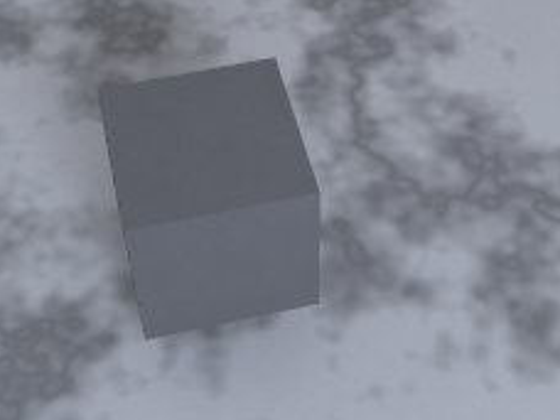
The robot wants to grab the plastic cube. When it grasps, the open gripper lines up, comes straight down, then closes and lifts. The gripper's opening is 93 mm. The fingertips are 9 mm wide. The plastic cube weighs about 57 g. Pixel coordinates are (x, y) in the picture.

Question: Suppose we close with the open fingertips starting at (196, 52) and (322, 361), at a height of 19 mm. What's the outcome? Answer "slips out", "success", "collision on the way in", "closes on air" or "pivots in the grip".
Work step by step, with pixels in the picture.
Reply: Way in: clear.
The fingers overlap it by 20 mm from their tips.
Width at the pads: 40 mm
Once gripped, the pads press on it about 5° from head-on.
Weight: about 57 g
Center of mass: (210, 198), 10 mm horizontally from the middle of where it's gripped
The pads can hold that.
Answer: success
